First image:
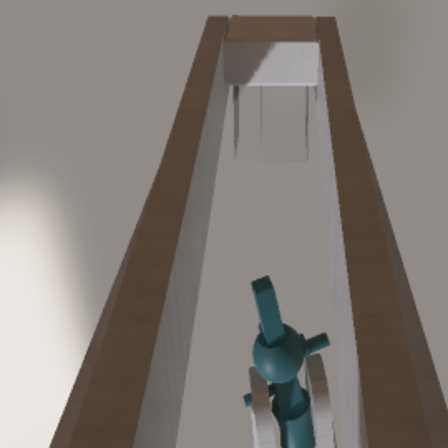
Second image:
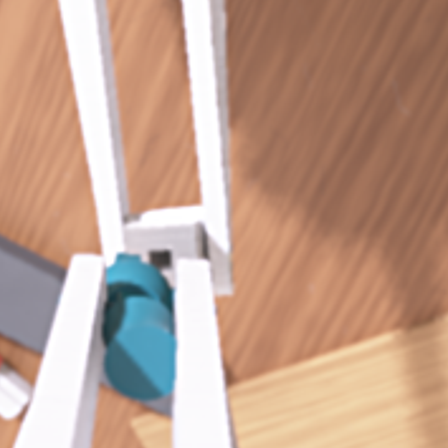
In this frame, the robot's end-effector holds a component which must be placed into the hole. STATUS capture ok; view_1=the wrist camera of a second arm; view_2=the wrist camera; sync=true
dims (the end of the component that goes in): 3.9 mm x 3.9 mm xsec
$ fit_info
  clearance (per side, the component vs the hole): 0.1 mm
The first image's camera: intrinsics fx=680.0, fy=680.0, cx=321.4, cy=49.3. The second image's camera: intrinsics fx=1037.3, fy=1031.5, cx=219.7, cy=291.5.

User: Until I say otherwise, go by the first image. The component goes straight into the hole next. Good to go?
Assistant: Not yet. Tilt the component's rear end 10 deg to the left and 7 deg nearer to the camera, pivoting on its leading end. Turn it 17 deg anticlockwise, as seen from its rear end. Shift the component 2.0 mm to the right and 2.6 mm further from the camera. Then push it straight in.

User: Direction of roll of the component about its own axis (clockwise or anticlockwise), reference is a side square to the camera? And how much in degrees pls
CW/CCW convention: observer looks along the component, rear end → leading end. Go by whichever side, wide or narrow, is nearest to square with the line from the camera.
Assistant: Unclear from this view: probably between 30 deg clockwise and 9 deg anticlockwise. A closer look or another angle would help.

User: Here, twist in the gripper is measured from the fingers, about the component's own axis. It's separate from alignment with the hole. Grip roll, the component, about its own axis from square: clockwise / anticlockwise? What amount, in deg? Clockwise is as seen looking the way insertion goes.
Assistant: Can't tell exactly from this view: probably between 22 deg clockwise and 6 deg anticlockwise. I'd look again from closer, or from another side.
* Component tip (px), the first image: (262, 284)
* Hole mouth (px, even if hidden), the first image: (271, 146)
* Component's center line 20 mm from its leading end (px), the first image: (278, 353)
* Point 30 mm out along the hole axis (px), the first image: (271, 279)
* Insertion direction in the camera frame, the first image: [0.02, -0.95, -0.31]
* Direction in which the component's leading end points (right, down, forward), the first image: [-0.14, -0.89, -0.43]
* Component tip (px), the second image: (125, 265)
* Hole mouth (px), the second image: (160, 261)
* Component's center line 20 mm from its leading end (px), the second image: (132, 297)
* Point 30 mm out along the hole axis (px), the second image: (139, 281)
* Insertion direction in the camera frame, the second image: [0.05, -0.13, 0.99]
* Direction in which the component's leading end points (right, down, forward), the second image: [-0.13, -0.25, 0.96]
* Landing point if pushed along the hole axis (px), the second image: (148, 248)
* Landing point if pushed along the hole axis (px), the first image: (261, 152)

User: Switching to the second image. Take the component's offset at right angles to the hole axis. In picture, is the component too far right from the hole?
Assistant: No

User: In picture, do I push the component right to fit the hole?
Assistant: Yes
